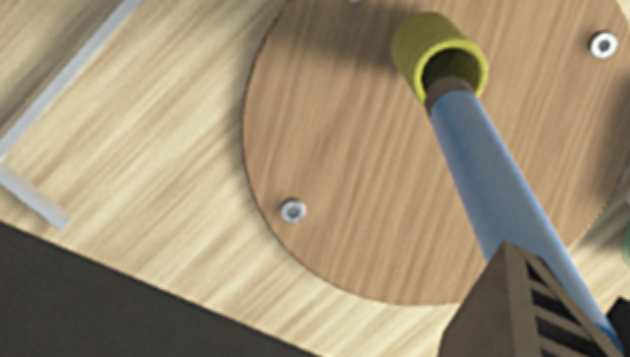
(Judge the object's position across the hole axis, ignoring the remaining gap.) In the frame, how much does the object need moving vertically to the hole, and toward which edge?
3 mm, toward the top edge

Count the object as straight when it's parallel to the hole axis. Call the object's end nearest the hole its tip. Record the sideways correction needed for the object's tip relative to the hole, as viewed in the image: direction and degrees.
Left, 7°

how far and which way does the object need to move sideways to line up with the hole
2 mm right

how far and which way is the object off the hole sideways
2 mm left

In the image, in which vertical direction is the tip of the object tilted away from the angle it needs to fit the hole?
Down

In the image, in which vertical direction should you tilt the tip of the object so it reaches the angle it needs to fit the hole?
Up

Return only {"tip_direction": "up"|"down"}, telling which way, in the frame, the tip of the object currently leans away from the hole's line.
{"tip_direction": "down"}
